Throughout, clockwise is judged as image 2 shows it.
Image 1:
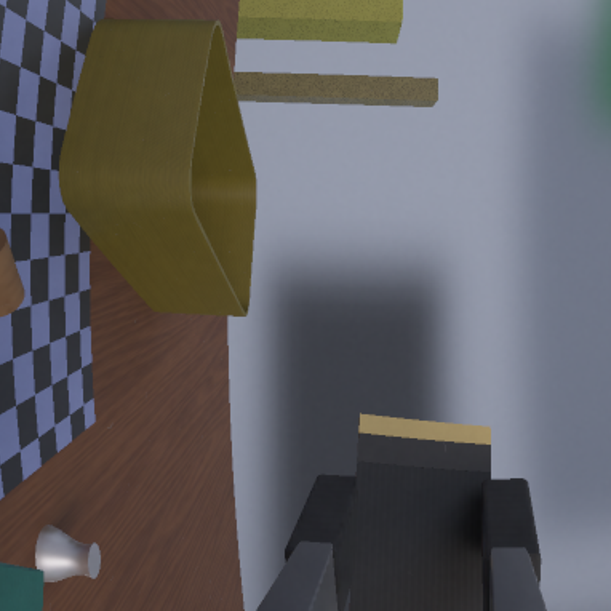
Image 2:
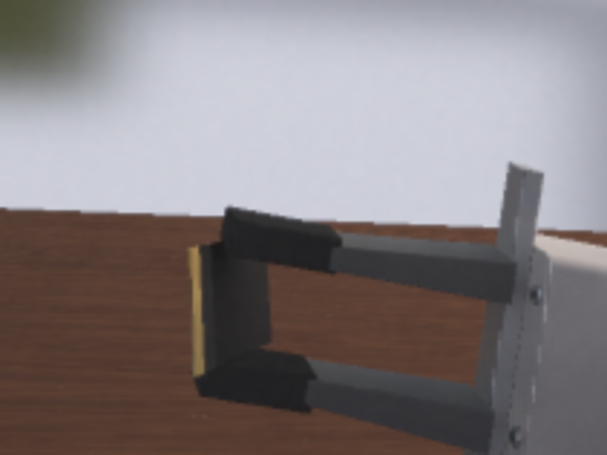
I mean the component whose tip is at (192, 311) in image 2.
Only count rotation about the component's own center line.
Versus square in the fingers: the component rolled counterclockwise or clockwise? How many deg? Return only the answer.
counterclockwise, 17.4°
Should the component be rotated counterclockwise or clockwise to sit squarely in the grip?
clockwise
